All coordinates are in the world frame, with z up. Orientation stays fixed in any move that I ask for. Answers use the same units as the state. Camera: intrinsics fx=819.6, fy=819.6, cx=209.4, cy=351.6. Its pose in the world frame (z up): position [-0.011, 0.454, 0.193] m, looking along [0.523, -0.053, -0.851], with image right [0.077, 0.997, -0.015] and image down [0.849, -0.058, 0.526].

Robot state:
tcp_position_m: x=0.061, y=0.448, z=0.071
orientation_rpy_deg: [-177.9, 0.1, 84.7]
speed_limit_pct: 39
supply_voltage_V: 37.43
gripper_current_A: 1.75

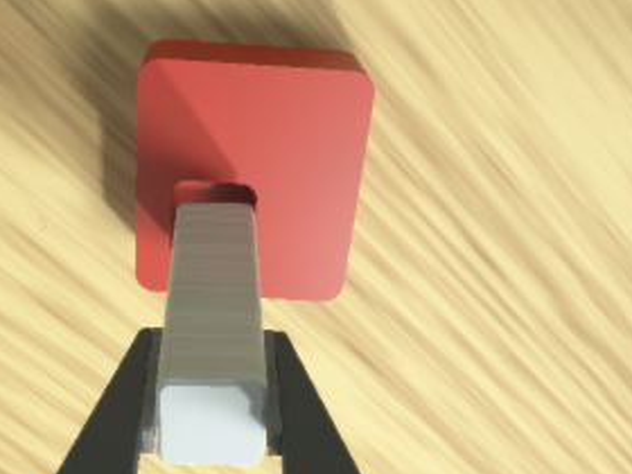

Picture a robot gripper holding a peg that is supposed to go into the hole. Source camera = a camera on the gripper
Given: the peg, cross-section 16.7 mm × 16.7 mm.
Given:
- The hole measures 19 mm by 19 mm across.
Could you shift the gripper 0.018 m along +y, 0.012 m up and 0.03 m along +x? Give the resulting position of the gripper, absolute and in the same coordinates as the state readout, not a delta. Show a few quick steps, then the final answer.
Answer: Now at x=0.061, y=0.448, z=0.071
Move by x=0.030, y=0.018, z=0.012
x: 0.061 + 0.030 = 0.091
y: 0.448 + 0.018 = 0.466
z: 0.071 + 0.012 = 0.083
=> x=0.091, y=0.466, z=0.083

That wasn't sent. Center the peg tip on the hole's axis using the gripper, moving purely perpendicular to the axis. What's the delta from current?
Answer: x=0.000, y=-0.001, z=0.000
